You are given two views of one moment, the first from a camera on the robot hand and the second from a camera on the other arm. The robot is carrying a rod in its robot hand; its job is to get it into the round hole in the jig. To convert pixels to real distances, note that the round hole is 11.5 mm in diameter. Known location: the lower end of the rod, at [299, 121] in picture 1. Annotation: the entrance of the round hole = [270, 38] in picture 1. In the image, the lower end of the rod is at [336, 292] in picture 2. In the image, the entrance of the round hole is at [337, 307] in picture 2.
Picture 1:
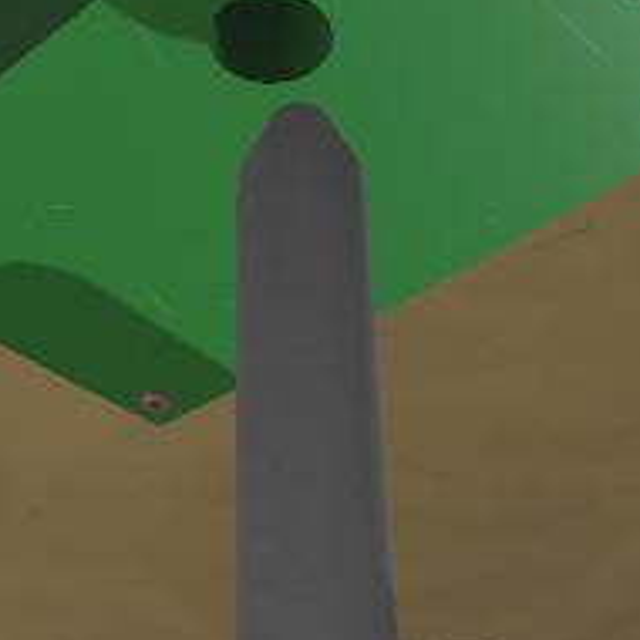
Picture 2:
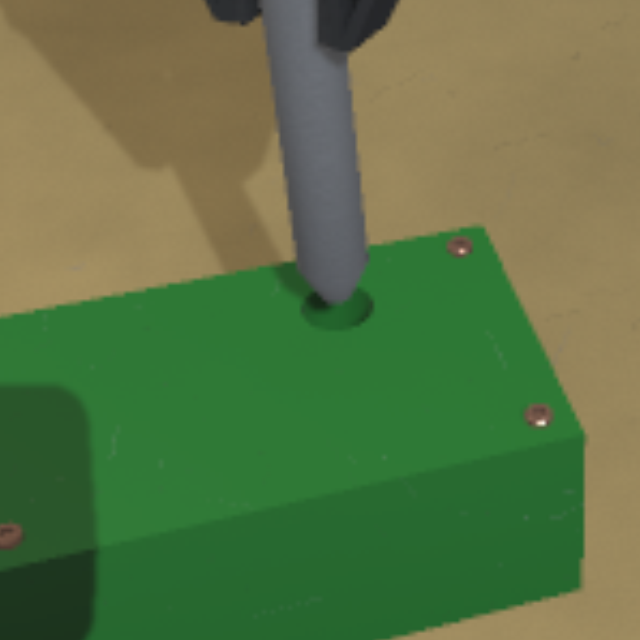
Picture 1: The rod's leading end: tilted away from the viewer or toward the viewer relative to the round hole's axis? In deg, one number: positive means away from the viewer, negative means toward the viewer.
-3

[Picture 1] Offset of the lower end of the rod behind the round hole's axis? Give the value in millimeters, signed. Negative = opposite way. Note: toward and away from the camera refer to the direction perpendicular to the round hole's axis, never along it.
+3.8

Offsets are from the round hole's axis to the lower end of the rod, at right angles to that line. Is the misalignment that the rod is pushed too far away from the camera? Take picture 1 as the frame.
Yes
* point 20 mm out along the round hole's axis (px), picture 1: [270, 206]
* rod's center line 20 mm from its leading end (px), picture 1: [304, 311]
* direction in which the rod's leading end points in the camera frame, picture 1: [-0.06, -0.69, 0.72]
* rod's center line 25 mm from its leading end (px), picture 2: [321, 166]
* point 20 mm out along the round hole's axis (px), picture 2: [328, 207]
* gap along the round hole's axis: 6.9 mm
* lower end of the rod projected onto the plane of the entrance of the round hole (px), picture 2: [339, 325]
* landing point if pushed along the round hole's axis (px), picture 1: [298, 68]
